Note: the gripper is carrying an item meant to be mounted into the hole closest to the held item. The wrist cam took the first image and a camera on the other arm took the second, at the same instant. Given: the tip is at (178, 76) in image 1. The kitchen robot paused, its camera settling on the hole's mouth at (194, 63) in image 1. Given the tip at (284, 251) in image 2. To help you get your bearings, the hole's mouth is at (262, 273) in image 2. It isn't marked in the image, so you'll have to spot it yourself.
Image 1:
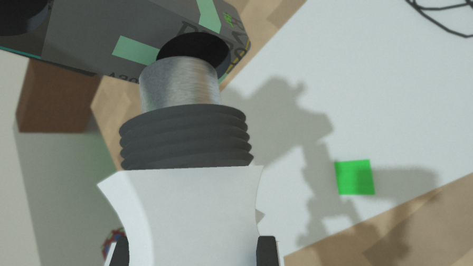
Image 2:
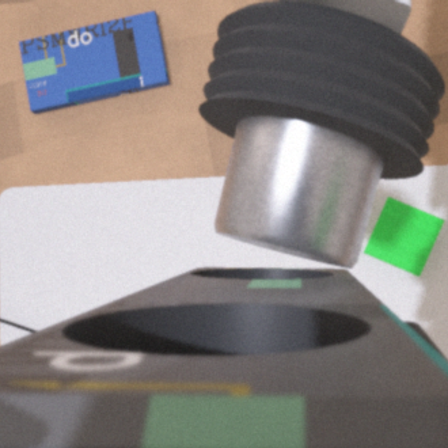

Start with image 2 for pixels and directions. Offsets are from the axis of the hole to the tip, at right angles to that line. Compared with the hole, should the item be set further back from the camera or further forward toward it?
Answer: Further back

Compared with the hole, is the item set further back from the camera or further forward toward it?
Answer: Further forward
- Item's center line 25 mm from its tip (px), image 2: (314, 131)
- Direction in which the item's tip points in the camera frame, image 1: [-0.17, -0.95, 0.27]
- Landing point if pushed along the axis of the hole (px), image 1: (177, 67)
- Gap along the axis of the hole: 5.1 mm
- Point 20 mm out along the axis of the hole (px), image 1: (204, 101)
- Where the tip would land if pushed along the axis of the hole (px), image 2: (284, 275)
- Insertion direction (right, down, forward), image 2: [-0.01, 0.99, 0.17]

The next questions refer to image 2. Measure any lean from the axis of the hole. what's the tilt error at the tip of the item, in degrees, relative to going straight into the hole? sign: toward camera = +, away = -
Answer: +5°

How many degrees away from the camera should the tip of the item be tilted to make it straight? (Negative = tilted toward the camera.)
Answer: 5°
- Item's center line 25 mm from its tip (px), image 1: (186, 135)

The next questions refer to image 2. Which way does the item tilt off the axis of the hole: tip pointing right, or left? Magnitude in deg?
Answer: Left, 14°
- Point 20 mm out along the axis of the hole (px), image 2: (262, 178)
